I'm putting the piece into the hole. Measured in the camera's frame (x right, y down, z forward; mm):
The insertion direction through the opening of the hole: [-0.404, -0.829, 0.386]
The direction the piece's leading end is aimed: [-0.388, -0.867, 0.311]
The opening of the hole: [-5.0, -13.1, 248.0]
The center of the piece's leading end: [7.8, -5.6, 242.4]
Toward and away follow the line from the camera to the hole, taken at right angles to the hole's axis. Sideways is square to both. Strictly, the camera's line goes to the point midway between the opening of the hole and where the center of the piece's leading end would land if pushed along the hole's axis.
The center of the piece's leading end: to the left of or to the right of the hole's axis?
Right

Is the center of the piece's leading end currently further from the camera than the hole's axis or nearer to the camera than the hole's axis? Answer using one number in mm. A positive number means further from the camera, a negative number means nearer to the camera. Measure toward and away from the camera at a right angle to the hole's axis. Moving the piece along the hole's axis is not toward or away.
0

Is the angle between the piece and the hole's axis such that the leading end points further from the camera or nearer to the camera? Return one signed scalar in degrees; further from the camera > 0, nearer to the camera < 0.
-5

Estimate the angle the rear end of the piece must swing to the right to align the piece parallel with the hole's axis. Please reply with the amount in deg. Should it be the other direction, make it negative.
2
